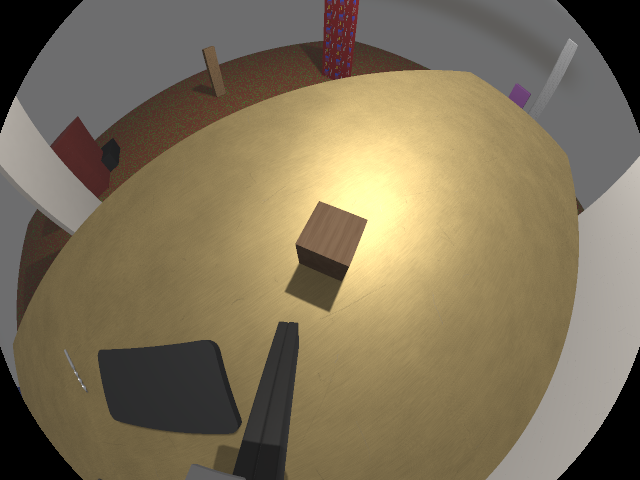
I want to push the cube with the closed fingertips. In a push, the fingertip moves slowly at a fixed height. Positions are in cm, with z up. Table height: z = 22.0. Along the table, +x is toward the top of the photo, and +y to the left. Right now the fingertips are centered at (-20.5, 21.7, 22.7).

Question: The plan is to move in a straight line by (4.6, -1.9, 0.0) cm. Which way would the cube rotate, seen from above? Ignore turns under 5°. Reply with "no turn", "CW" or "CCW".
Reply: no turn

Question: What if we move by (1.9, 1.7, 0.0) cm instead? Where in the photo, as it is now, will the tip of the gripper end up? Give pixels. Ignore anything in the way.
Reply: (264, 303)
